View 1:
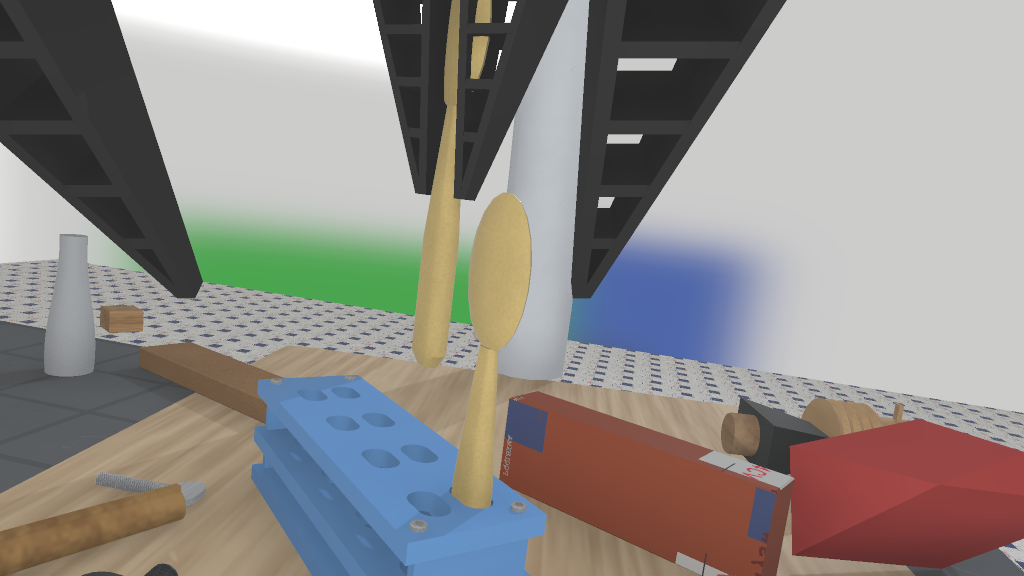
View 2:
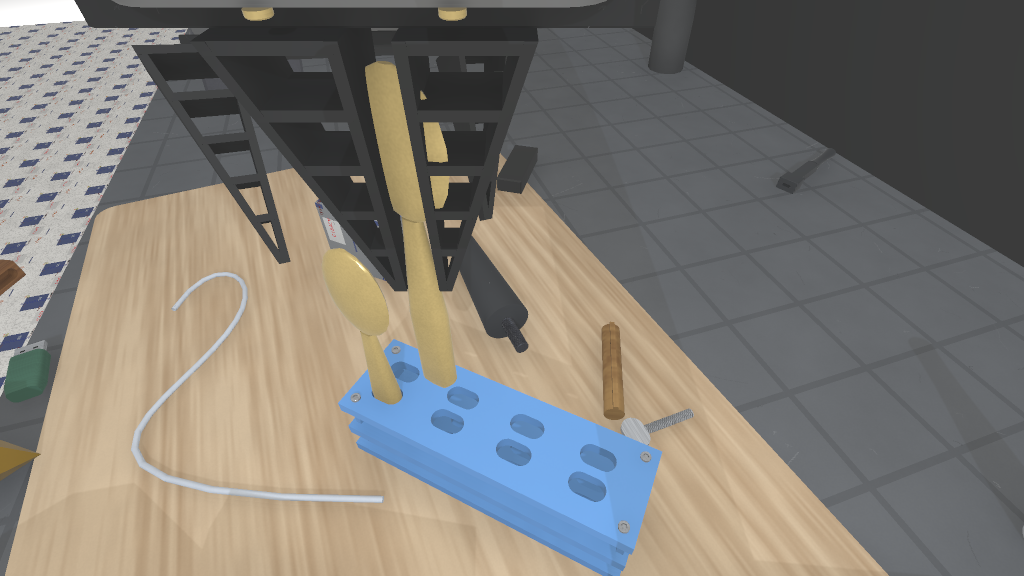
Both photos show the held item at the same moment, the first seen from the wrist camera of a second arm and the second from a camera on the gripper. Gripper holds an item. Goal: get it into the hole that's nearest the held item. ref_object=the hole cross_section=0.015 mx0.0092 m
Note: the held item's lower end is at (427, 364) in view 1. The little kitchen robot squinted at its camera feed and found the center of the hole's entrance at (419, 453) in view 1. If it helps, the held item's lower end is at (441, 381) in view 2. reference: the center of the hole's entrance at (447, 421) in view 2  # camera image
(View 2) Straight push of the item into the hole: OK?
Yes. It's lined up and straight, so push it straight in.

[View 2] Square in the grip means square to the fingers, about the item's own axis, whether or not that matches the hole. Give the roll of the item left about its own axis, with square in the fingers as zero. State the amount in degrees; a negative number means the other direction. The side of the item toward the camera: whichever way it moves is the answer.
+26
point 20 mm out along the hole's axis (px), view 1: (425, 391)
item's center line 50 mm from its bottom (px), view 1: (445, 200)
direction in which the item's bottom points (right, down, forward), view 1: [-0.12, 0.98, 0.14]
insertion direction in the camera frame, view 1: [-0.12, 0.98, 0.14]
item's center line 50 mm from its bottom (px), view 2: (424, 288)
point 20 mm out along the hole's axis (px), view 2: (442, 394)
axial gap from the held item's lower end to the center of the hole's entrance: 29 mm
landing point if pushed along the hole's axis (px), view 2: (448, 420)
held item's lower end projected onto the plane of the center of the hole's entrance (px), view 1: (417, 453)
